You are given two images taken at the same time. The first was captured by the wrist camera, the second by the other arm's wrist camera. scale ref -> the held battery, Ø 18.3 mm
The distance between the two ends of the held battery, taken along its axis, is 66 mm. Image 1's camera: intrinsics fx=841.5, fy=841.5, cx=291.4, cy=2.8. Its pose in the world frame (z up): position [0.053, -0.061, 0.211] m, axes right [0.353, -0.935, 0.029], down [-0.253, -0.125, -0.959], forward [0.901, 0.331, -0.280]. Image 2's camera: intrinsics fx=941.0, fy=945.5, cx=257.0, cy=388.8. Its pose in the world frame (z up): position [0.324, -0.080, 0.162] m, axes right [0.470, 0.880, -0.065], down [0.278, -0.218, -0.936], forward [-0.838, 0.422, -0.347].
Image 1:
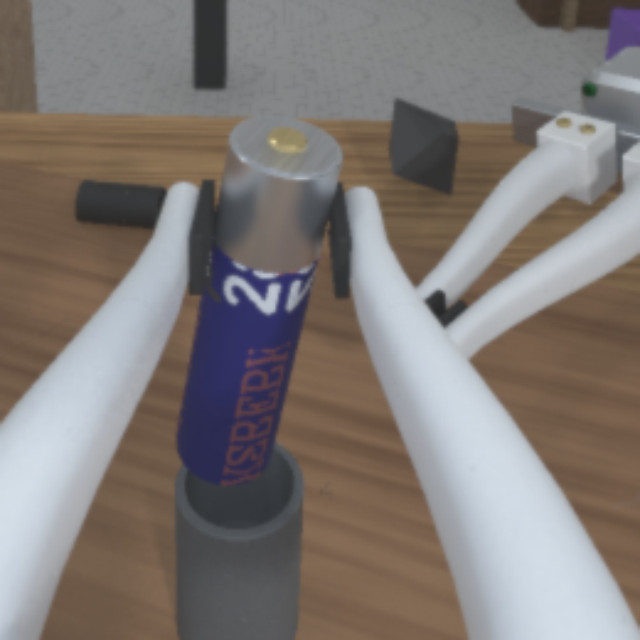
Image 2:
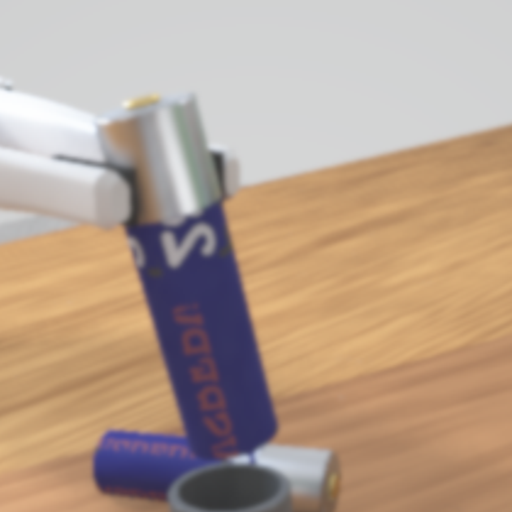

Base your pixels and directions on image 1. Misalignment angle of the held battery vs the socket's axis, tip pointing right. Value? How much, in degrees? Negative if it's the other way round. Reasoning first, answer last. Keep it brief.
Tip at (224, 442)
50 mm back along its center line: (270, 221)
If it were straight, that would be at (226, 203)
The difference has a component of 44.3 px right
At about 5.99 px/mm, that's 44.3 / 5.99 = 7.4 mm
Its tail end leans asin(7.4 / 50) = 9° that way, so its tip points left
Final answer: -9
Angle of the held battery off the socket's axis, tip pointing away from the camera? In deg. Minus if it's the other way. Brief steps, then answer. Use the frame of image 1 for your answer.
If it were straight, the held battery would be seen about 46° from end-on
It's seen about 41° from end-on
Its tail end leans 46 - 41 = 5° towards the camera, so its tip points away from the camera
Final answer: 5
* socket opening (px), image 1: (239, 481)
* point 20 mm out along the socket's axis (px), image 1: (240, 394)
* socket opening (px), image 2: (229, 487)
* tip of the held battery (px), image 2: (234, 438)
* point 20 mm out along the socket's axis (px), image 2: (221, 393)
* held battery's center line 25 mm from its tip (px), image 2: (202, 321)
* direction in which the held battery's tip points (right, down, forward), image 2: [0.23, 0.89, 0.39]
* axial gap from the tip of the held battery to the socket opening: 9.4 mm
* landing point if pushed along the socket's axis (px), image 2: (237, 481)
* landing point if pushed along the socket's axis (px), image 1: (223, 483)
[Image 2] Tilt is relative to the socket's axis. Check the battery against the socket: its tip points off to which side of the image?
Right
